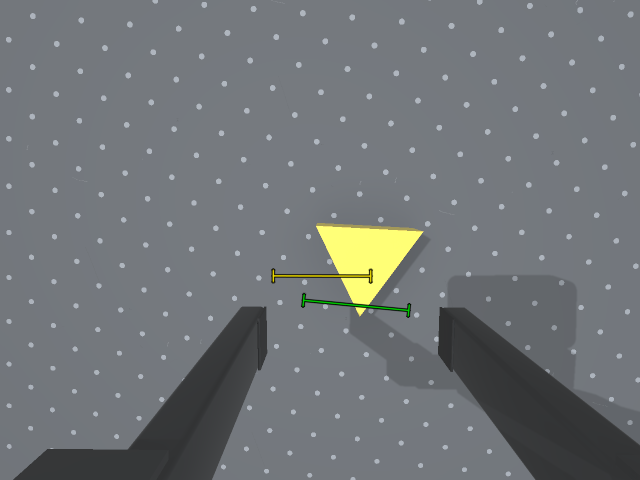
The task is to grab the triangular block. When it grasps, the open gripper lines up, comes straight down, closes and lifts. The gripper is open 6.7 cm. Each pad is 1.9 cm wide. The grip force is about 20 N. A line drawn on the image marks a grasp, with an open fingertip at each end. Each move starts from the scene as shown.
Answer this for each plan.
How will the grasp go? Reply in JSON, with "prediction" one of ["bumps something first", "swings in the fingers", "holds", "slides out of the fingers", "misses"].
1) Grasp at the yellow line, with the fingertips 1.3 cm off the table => {"prediction": "bumps something first"}
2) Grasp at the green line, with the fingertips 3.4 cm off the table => {"prediction": "misses"}
